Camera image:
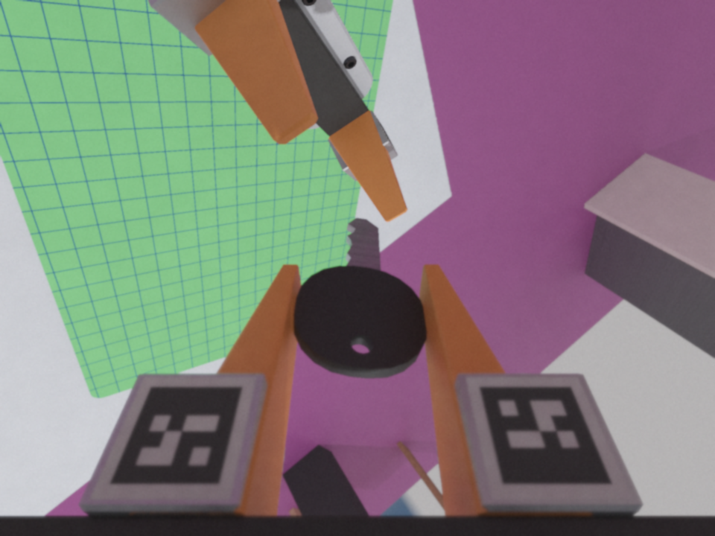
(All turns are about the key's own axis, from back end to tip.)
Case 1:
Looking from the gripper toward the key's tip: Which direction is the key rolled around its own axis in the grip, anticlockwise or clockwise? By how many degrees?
clockwise, 10°
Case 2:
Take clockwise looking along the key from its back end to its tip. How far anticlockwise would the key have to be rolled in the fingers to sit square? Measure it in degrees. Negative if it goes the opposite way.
10
